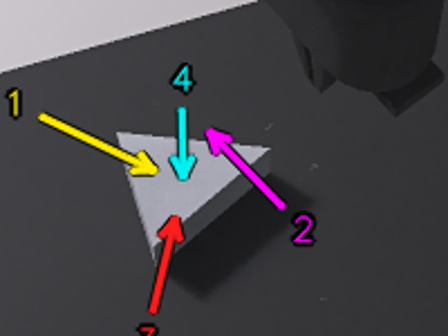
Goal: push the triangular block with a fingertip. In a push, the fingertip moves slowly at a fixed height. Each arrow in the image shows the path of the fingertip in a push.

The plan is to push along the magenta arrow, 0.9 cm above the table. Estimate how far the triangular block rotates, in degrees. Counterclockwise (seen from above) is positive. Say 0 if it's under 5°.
49
